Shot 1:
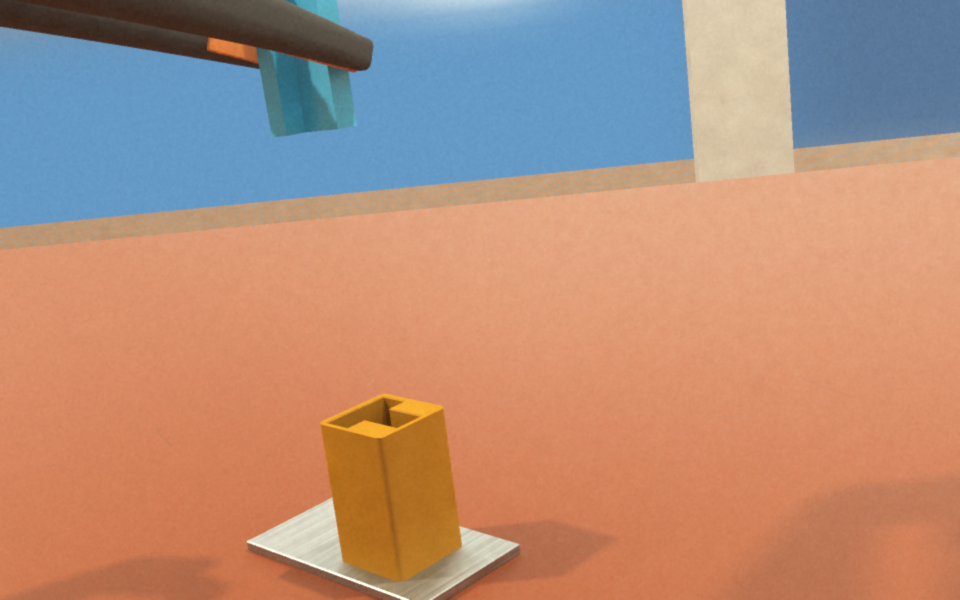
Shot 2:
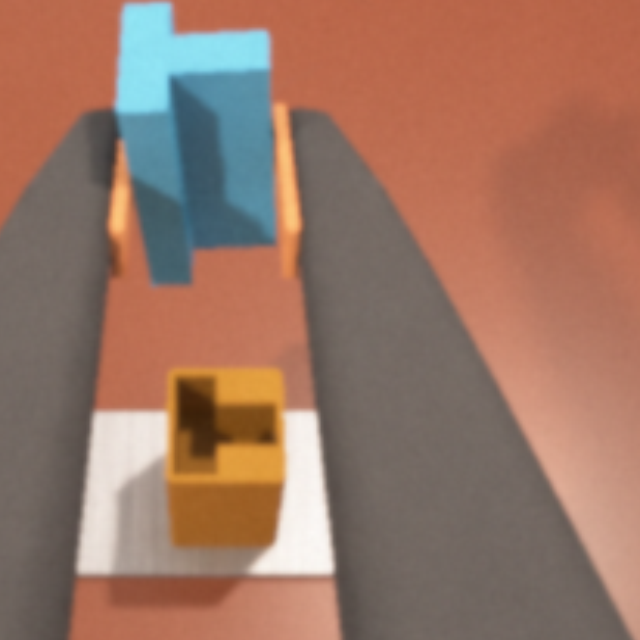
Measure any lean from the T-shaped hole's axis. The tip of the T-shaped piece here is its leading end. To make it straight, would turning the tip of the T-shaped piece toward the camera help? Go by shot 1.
No

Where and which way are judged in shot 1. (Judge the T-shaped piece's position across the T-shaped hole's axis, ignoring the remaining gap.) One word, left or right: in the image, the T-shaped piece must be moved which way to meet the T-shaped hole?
right

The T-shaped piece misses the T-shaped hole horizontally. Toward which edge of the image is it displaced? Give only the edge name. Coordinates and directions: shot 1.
left

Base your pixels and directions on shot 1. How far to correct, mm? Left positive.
-3.8 mm
